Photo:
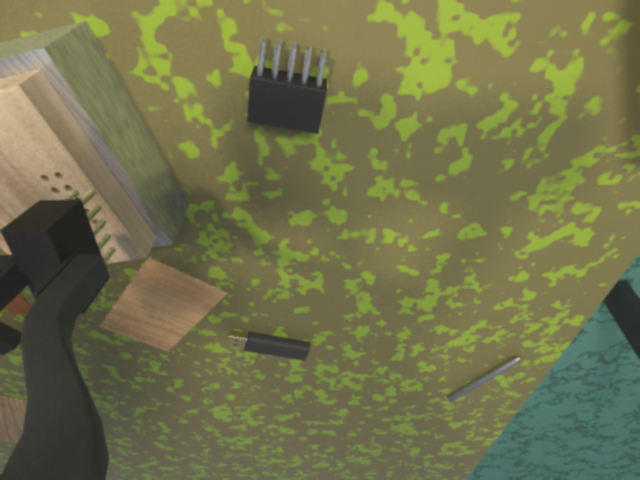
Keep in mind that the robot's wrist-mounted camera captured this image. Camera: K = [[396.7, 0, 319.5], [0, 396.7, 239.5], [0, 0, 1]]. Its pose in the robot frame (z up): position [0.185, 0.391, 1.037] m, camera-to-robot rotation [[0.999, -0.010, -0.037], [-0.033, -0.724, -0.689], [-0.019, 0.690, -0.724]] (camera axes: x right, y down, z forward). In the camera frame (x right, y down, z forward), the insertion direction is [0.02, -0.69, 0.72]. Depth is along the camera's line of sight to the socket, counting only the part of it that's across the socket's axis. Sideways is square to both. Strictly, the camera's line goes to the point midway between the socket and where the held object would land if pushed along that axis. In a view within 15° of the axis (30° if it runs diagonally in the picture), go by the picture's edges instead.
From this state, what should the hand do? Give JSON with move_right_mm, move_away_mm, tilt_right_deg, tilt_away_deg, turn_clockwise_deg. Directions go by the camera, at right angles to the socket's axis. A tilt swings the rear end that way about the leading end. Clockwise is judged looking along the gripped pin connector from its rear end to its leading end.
{"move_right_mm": -8.9, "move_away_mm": 12.9, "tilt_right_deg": 7, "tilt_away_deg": 10, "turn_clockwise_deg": -12}

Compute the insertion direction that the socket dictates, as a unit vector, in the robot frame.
[0.00, 0.00, -1.00]

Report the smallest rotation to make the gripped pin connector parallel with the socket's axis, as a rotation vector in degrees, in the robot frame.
[12, -2, 0]

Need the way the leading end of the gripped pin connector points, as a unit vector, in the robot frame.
[-0.04, -0.20, -0.98]

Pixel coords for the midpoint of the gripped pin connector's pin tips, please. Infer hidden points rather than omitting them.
(95, 222)

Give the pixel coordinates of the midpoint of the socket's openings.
(71, 201)

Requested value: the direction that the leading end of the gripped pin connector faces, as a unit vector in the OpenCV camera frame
[-0.01, -0.53, 0.85]

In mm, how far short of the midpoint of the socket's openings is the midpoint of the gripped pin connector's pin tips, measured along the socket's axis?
13.9 mm

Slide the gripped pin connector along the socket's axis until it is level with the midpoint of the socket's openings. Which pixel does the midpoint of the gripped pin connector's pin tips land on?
(112, 194)

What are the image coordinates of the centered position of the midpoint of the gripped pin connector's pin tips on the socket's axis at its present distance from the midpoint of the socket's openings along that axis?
(50, 229)

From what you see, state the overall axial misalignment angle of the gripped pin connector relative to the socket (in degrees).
11.8°
